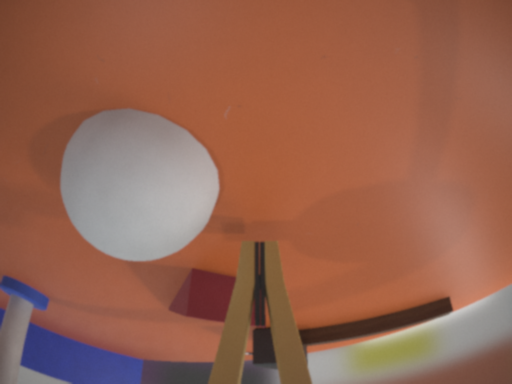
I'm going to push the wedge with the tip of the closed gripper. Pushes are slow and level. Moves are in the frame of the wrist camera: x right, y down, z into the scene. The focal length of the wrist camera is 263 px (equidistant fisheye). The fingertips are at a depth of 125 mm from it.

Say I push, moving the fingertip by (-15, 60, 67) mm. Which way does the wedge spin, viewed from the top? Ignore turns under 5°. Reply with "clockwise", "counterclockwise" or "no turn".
clockwise

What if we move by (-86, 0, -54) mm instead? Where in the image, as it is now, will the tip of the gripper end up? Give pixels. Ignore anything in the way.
(31, 263)
